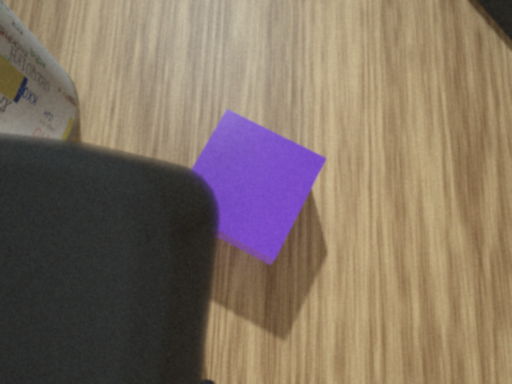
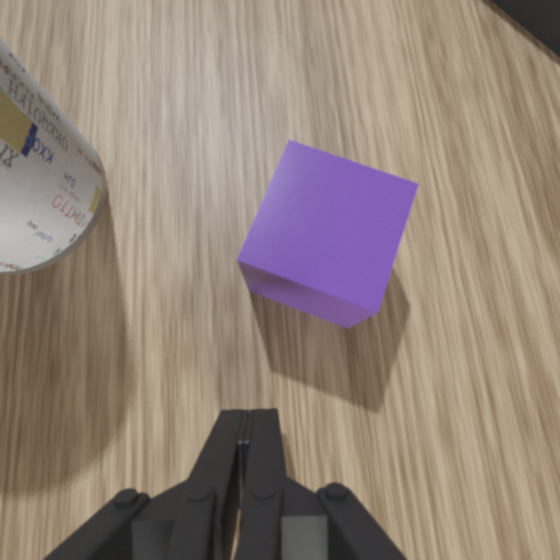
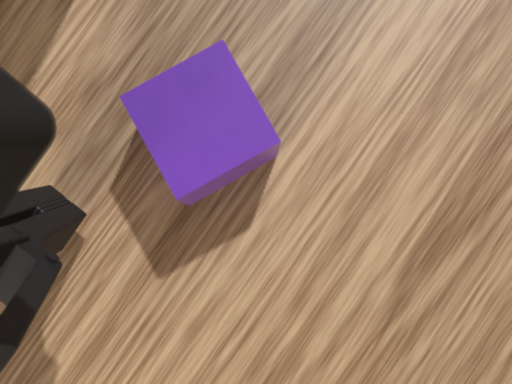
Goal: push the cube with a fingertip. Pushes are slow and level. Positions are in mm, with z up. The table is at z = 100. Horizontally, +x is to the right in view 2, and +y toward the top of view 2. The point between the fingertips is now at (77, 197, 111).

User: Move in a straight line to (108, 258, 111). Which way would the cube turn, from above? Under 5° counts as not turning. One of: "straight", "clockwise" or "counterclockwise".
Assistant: counterclockwise

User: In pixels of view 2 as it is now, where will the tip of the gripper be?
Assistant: (330, 270)

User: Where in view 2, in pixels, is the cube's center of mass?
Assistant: (321, 244)

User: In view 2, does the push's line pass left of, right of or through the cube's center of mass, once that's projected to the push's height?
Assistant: Right of it
